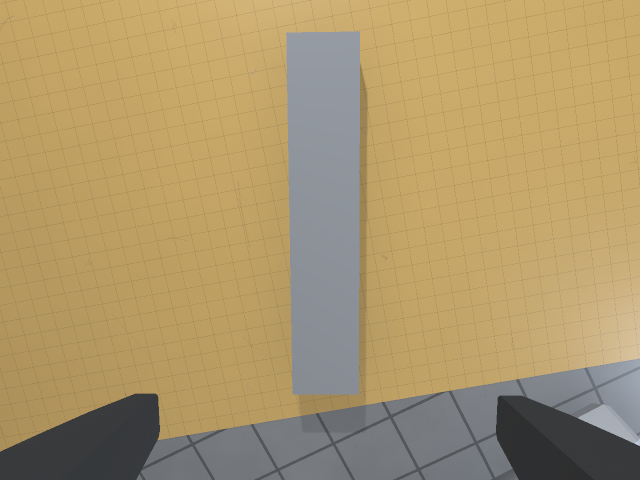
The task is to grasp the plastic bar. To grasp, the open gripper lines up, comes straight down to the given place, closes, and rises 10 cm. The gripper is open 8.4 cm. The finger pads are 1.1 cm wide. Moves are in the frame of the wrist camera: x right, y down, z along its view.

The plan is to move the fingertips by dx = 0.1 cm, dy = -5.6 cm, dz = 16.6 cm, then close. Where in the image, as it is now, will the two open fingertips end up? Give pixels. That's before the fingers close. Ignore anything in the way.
(256, 219) and (391, 219)

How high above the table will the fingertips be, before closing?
0.7 cm

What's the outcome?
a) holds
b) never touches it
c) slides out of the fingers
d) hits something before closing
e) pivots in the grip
a
